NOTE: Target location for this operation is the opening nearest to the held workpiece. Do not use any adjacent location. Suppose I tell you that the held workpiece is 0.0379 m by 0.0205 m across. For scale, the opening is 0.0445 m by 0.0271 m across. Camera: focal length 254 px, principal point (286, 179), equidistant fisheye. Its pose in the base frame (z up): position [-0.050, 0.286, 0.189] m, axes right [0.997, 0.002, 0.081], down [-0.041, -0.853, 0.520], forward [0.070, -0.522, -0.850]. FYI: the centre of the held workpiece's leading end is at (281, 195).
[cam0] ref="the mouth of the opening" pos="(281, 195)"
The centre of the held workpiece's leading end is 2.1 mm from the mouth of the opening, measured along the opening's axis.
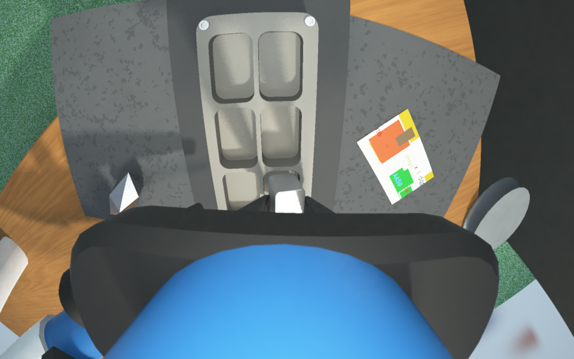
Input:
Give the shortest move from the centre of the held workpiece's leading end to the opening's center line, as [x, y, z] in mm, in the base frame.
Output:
[0.2, -1.8, 0.0]
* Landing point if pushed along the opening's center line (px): (281, 193)
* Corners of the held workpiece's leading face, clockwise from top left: (268, 175), (295, 172), (293, 212), (269, 216)

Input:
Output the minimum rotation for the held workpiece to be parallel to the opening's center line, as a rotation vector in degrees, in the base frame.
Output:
[0, -11, 0]
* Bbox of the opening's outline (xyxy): [263, 170, 300, 218]
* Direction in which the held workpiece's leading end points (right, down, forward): [-0.26, -0.50, 0.83]

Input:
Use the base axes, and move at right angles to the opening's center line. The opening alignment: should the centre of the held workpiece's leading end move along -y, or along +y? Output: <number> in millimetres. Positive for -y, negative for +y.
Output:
+1.8

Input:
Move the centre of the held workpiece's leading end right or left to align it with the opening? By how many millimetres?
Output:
Right, 0.1 mm

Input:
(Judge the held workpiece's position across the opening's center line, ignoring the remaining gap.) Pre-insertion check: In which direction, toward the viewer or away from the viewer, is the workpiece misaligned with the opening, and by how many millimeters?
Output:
Toward the viewer, 1.9 mm

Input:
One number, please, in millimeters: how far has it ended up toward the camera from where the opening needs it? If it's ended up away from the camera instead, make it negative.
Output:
+1.9 mm

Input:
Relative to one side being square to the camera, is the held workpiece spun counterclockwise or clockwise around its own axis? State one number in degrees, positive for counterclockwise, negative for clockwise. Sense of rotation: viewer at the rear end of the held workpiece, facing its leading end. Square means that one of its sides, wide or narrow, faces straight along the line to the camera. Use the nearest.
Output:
-20

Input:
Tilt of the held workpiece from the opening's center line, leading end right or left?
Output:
Left

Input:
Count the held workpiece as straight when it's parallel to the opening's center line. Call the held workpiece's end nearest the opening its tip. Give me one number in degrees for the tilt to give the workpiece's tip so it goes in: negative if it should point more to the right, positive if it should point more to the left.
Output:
-10°

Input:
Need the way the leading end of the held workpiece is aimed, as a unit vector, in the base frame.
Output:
[-0.18, -0.01, -0.98]
